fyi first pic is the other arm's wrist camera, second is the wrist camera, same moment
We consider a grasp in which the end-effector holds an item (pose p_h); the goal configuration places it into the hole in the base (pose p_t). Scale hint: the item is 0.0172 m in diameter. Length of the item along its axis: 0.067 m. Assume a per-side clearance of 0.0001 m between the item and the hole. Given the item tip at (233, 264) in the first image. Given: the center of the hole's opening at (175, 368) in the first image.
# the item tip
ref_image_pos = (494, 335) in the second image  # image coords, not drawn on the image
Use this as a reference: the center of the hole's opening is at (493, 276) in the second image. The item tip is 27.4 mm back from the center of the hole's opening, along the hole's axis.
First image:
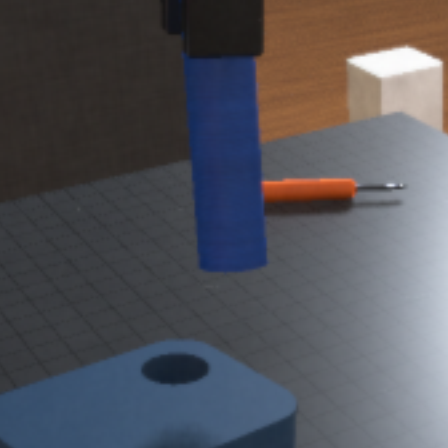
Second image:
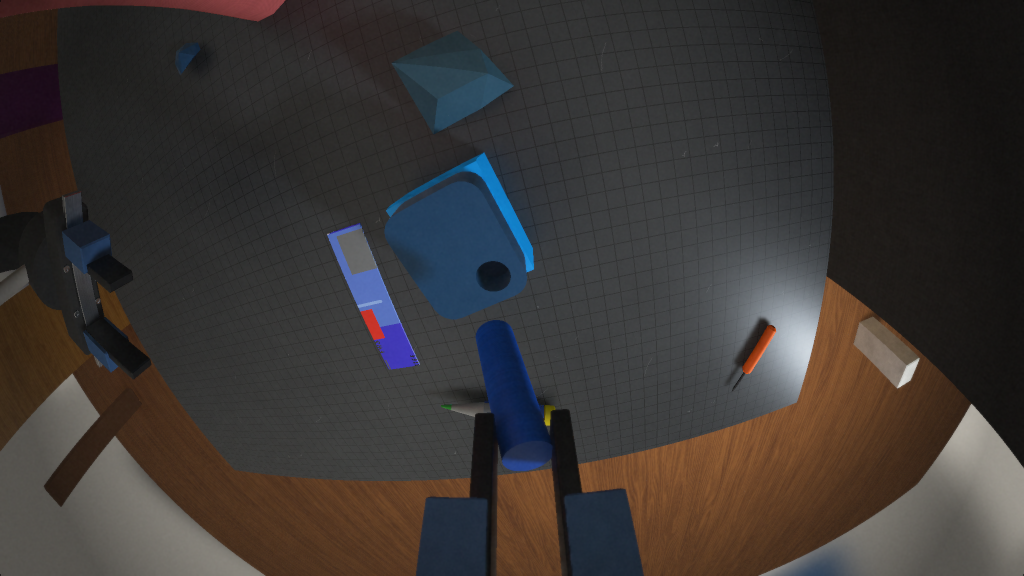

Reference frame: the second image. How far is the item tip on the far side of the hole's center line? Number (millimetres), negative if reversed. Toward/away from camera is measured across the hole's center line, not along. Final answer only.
15.0

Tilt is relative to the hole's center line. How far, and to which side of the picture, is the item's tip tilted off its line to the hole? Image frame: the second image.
11° to the left

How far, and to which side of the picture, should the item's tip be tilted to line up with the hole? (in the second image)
11° to the right

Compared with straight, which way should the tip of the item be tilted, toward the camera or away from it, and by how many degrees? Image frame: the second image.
Toward the camera, 2°

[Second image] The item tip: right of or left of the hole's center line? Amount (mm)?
right, 2.0 mm

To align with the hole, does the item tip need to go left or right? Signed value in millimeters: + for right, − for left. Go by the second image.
-2.0

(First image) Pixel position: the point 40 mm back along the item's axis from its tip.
(222, 105)

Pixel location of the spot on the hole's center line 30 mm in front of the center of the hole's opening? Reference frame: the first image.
(173, 261)

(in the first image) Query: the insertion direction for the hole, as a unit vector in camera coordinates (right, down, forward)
[-0.06, 0.91, 0.41]

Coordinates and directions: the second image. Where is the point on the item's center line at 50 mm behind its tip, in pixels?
(517, 419)

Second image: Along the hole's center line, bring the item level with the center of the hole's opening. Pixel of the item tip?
(495, 302)

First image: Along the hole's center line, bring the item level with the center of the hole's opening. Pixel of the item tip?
(233, 361)
